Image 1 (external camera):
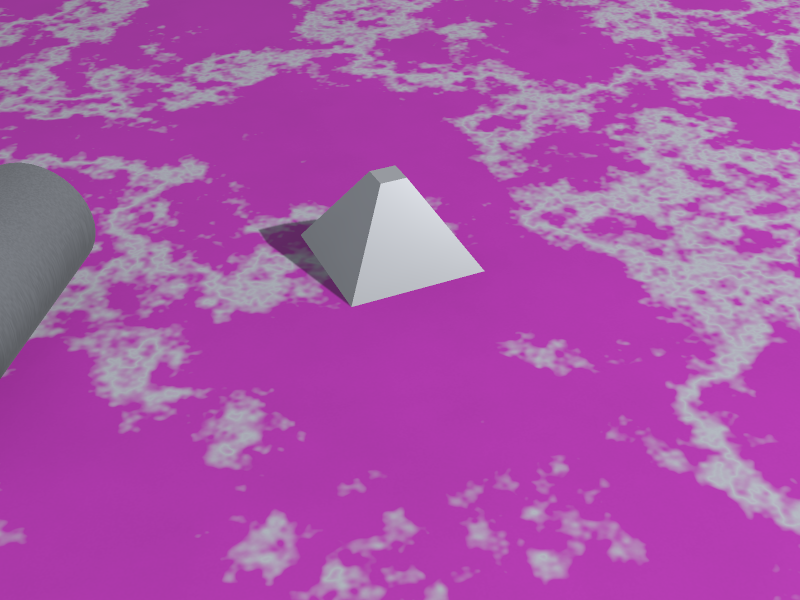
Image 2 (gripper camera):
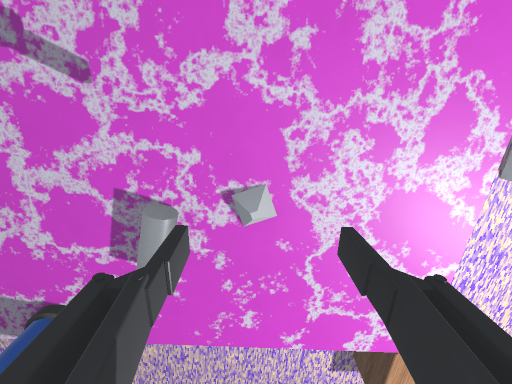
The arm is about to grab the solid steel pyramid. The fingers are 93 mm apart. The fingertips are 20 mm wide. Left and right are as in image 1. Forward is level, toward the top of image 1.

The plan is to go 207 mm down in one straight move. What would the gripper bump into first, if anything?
The table
